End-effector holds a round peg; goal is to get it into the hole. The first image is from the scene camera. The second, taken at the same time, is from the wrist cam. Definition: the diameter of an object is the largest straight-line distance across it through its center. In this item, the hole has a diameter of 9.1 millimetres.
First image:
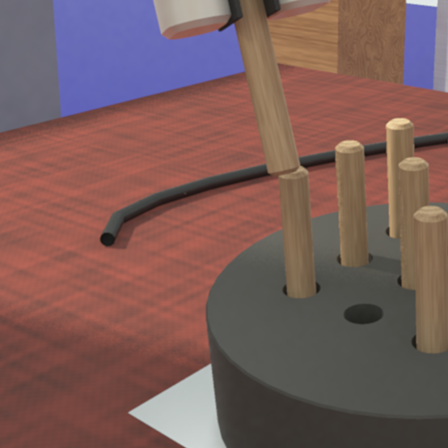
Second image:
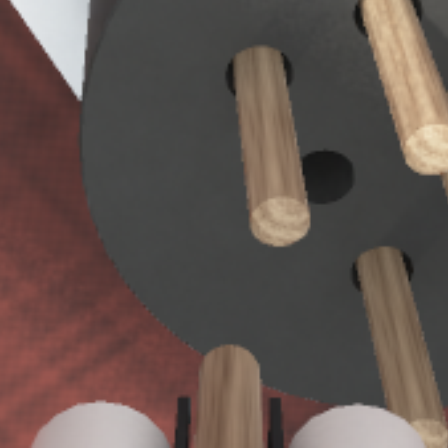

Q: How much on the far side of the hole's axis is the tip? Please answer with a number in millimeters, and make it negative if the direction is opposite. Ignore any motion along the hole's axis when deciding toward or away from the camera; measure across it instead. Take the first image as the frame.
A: -2.7

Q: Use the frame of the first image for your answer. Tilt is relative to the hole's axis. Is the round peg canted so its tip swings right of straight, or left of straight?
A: Right

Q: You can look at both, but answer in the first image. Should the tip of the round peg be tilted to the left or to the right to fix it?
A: The tip should be tilted to the left.

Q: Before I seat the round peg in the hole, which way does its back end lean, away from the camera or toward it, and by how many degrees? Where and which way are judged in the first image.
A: Away from the camera, by 17.5 degrees.
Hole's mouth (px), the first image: (363, 313)
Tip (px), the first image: (285, 173)
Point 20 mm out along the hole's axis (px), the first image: (359, 233)
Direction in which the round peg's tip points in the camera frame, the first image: [0.22, 0.97, 0.09]
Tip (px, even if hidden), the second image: (229, 370)
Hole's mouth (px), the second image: (322, 177)
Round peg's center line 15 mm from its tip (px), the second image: (229, 442)
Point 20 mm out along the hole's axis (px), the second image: (343, 279)
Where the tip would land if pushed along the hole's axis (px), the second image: (214, 168)
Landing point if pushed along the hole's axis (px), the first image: (296, 324)

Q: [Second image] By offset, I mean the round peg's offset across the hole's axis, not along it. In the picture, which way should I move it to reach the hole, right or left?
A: right

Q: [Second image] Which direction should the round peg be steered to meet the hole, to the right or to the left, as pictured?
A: It should be steered to the right.

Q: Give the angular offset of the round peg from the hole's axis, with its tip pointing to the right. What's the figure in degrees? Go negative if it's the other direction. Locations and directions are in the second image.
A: 1.0
